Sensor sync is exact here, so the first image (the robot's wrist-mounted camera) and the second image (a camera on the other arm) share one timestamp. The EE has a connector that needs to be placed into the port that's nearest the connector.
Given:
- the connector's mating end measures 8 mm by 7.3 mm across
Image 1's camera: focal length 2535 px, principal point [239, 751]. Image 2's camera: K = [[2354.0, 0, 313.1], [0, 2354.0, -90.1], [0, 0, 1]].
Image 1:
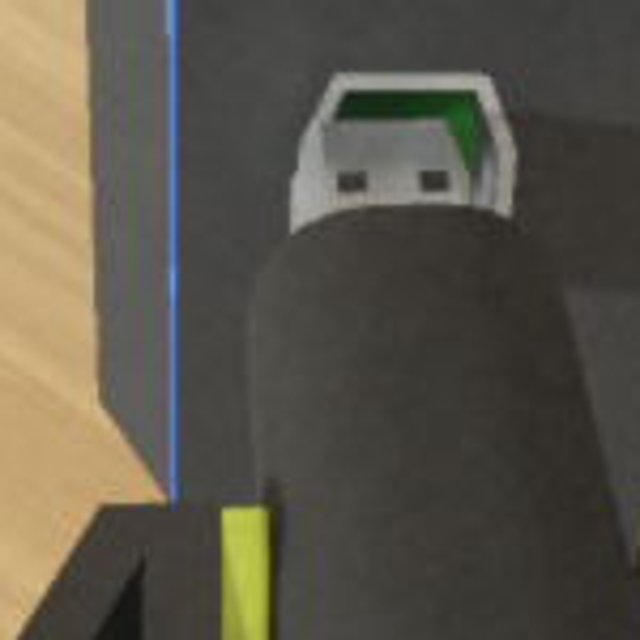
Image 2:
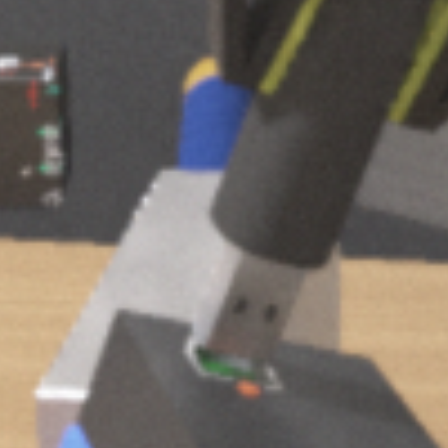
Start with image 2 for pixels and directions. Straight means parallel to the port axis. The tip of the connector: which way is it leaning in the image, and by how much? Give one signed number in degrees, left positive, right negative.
2°

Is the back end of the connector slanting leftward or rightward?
It slants rightward.

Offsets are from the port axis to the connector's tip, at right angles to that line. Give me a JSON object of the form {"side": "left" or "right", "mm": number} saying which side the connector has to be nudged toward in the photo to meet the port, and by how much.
{"side": "right", "mm": 1.2}

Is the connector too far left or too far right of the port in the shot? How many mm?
Left, 1.2 mm

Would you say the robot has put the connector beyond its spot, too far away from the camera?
No

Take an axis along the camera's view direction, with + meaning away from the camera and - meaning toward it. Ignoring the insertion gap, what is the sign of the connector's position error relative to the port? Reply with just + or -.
-
